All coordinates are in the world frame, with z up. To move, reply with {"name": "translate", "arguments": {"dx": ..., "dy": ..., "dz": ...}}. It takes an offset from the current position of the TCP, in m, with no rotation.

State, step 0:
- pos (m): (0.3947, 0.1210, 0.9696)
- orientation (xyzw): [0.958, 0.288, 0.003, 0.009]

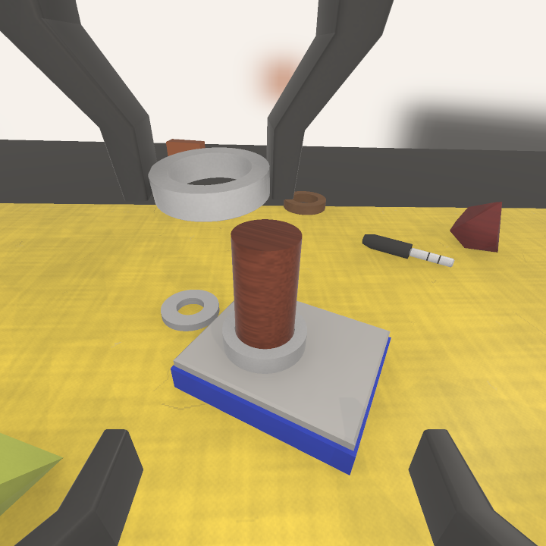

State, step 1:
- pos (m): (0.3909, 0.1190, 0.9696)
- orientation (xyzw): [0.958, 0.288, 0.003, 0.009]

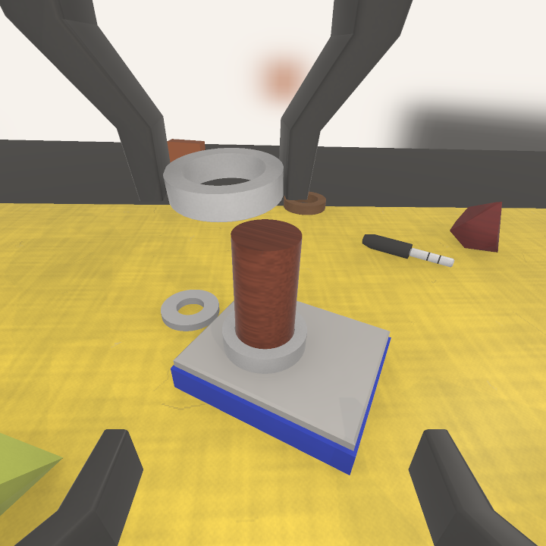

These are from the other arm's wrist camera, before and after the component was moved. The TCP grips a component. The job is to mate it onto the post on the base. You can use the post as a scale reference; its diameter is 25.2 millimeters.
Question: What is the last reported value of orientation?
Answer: [0.958, 0.288, 0.003, 0.009]

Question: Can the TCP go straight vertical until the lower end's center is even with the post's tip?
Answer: {"name": "translate", "arguments": {"dx": 0.0000, "dy": 0.0000, "dz": -0.0147}}
